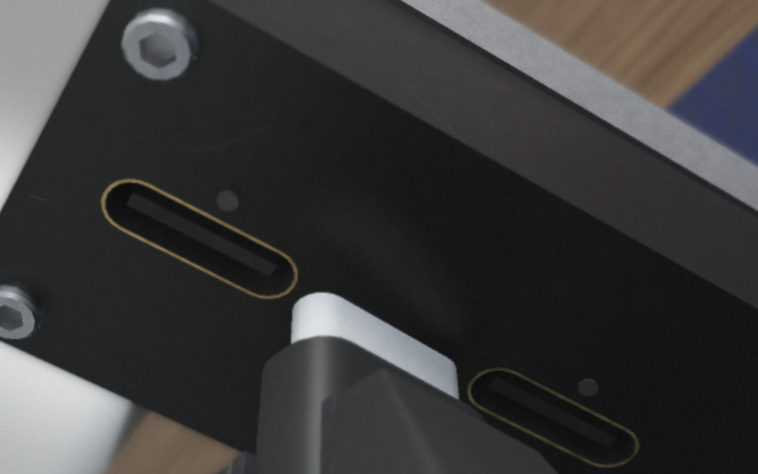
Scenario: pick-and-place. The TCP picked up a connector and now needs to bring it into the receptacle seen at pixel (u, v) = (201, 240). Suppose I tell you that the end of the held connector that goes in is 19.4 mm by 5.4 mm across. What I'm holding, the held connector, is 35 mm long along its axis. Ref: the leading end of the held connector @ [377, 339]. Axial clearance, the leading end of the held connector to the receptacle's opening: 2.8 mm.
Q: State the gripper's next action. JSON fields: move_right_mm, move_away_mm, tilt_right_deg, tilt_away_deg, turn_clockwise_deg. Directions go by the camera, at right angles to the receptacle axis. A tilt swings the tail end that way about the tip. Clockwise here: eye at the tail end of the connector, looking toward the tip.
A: {"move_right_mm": -18.2, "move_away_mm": -5.8, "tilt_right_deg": -6, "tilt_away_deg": -10, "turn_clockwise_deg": -12}
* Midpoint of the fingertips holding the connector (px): [363, 462]
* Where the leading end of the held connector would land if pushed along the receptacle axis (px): [378, 319]
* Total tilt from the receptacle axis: 12°
